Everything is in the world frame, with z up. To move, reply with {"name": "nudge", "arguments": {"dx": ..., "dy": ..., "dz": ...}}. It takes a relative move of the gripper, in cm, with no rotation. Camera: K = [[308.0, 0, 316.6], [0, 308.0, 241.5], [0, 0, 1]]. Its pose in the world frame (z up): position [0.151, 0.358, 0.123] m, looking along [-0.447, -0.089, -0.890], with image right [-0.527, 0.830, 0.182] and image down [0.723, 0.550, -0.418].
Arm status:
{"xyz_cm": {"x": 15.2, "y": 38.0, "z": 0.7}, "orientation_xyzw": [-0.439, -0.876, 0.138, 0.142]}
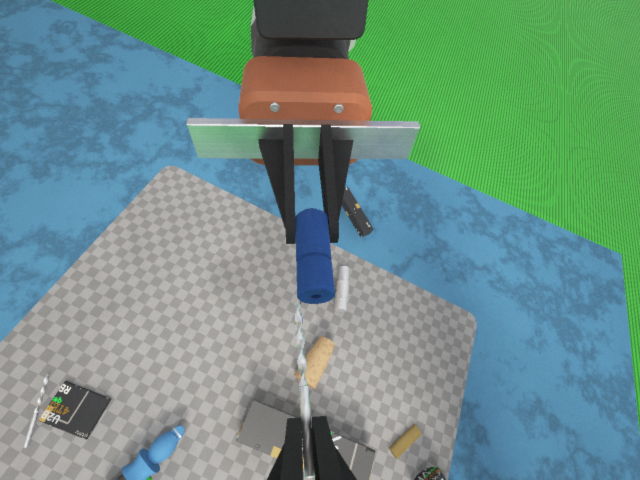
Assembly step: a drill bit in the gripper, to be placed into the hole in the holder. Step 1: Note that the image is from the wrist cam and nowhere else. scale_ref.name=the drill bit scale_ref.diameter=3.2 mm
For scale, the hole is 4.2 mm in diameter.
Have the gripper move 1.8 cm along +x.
{"name": "nudge", "arguments": {"dx": 1.8, "dy": 0.0, "dz": 0.0}}
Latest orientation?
[-0.439, -0.876, 0.138, 0.142]
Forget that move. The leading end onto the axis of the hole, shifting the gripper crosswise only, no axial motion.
{"name": "nudge", "arguments": {"dx": -0.4, "dy": 0.6, "dz": 0.1}}
